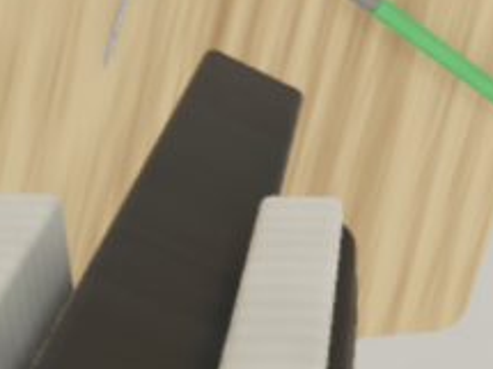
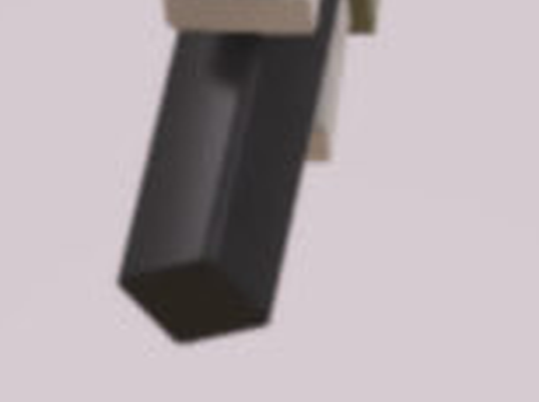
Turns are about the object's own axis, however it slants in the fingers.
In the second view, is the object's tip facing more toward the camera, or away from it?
Toward
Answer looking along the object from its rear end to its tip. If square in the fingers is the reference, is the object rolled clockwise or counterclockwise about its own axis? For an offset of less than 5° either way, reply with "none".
Clockwise
